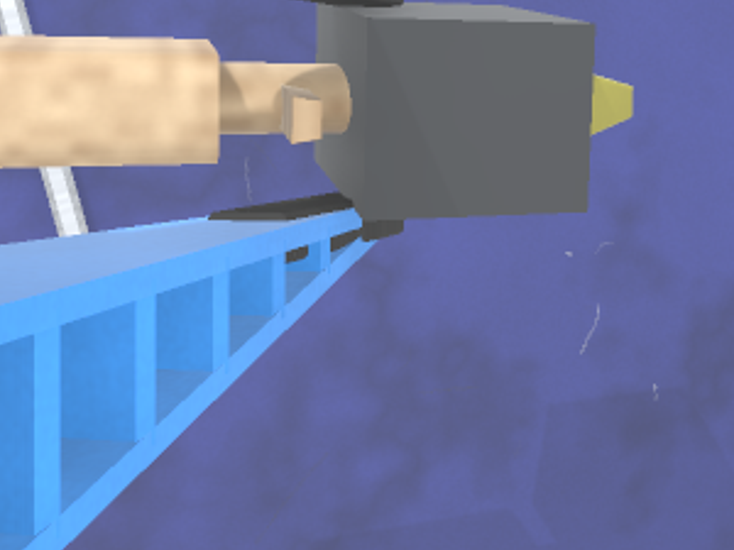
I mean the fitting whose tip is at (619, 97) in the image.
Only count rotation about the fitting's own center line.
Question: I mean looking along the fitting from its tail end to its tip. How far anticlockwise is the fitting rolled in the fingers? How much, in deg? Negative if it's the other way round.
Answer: -7

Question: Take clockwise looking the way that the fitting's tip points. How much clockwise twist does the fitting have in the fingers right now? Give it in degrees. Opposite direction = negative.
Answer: 7
